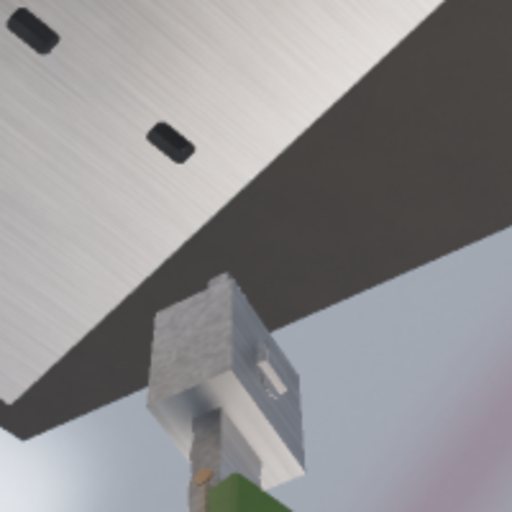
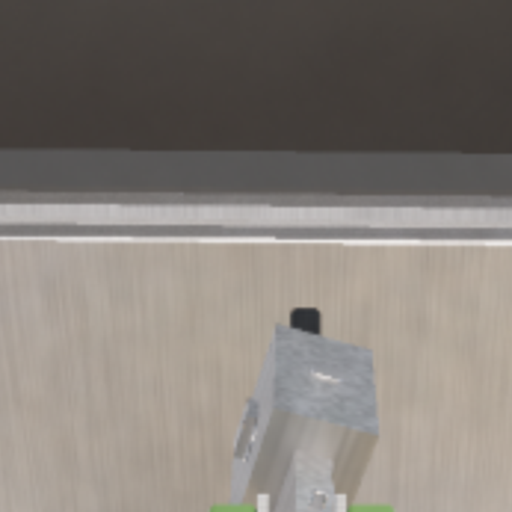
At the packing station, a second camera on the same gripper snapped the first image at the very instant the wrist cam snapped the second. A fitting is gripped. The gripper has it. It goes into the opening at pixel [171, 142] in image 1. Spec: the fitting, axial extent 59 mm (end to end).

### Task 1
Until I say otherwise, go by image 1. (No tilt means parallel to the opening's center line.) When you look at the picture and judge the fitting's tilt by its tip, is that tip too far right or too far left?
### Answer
The tip is too far right.
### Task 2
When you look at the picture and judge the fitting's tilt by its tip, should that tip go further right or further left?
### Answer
The tip should go further left.
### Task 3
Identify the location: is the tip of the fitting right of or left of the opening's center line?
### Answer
right
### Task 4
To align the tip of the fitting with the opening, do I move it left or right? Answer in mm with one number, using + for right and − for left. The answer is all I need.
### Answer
-9
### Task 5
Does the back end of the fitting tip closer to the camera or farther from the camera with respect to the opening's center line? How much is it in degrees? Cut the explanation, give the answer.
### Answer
farther, 0.3 degrees
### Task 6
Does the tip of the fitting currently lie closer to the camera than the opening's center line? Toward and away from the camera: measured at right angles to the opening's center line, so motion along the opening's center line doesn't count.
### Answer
no
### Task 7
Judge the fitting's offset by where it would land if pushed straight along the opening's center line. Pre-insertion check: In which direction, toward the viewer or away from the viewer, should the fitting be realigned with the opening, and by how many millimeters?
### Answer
Toward the viewer, 8 mm
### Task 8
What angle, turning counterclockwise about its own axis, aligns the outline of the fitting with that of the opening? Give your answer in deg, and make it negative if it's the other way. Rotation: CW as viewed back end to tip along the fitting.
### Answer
17.0
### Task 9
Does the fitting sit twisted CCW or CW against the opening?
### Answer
It sits twisted 17.0° CW.
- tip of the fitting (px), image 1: (229, 289)
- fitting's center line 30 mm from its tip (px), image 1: (227, 430)
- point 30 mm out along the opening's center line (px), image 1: (167, 242)
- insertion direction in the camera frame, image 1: [-0.01, -0.52, 0.85]
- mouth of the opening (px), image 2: (305, 332)
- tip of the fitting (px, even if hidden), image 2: (300, 351)
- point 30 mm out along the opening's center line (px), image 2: (300, 434)
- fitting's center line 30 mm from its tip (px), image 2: (300, 482)
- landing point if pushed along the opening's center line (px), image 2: (306, 257)
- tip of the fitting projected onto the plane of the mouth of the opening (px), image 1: (224, 186)
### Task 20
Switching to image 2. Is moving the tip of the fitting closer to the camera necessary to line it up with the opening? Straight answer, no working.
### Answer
no
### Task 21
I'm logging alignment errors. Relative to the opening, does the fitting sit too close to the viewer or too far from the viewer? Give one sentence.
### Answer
It sits too close to the viewer.
